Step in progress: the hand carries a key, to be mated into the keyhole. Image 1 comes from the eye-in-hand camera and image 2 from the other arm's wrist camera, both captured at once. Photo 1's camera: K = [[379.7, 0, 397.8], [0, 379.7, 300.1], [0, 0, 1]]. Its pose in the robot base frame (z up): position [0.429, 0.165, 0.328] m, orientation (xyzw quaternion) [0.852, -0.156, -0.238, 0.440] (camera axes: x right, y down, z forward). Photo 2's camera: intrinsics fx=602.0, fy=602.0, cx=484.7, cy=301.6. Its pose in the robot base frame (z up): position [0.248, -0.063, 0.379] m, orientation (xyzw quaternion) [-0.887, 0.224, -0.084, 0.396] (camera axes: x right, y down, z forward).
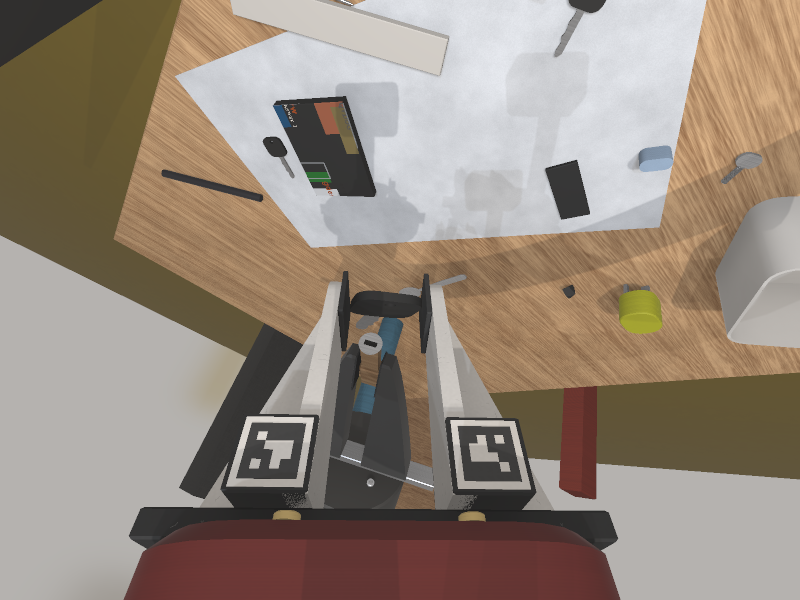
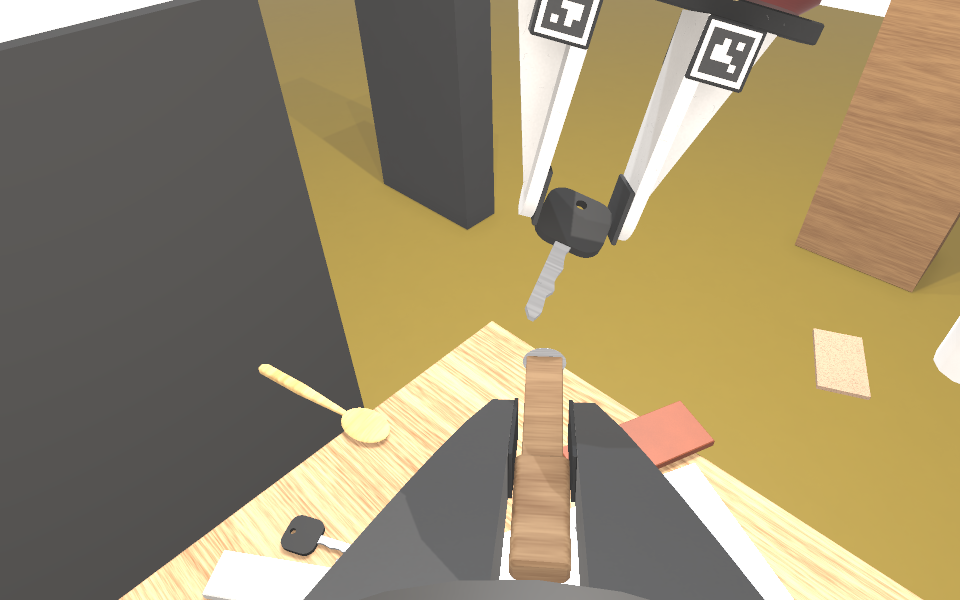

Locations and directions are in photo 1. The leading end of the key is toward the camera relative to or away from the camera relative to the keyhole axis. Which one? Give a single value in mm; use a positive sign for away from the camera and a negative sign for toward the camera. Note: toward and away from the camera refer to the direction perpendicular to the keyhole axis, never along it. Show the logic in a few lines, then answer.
Photo 1: tip at (361, 327), keyhole at (370, 343)
Photo 2: tip at (531, 318), keyhole at (544, 362)
Let g be the gap along the axis, d the offset away from photo 1's camera, and s the offset to the right in photo 1
s ≈ -4.0 mm
In photo 1 it looks 7.9 mm out along the axis: 0.38 g + 0.92 d + 0.02 s = 7.9
In photo 2 it looks 12.9 mm out along the axis: 0.76 g - 0.6 d - 0.25 s = 12.9
Solving: g = 17.0 mm, d = 1.7 mm
=> 1.7

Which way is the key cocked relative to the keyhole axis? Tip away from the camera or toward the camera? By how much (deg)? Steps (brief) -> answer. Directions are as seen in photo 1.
Tip at (361, 327)
50 mm back along its center line: (390, 300)
If it were straight, that would be at (355, 266)
The difference has a component of 31.8 px toward the camera
At about 2.46 px/mm, that's 31.8 / 2.46 = 12.9 mm
Its tail end leans asin(12.9 / 50) = 15° that way, so its tip points away from the camera
=> 15° away

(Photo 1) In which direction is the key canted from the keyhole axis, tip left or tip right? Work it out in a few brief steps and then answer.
Tip at (361, 327)
50 mm back along its center line: (390, 300)
If it were straight, that would be at (355, 266)
The difference has a component of 32.1 px right
At about 2.89 px/mm, that's 32.1 / 2.89 = 11.1 mm
Its tail end leans asin(11.1 / 50) = 13° that way, so its tip points left
=> Left

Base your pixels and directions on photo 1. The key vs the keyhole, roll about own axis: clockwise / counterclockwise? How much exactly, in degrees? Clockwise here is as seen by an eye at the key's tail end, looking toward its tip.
17° counterclockwise
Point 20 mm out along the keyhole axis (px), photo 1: (369, 326)
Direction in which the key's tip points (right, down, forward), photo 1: [-0.29, 0.25, 0.92]
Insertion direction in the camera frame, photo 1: [-0.05, 0.49, 0.87]
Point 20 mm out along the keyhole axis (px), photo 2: (545, 312)
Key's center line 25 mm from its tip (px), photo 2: (557, 259)
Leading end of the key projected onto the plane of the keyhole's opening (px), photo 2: (529, 361)
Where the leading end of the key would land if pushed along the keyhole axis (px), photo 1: (362, 341)
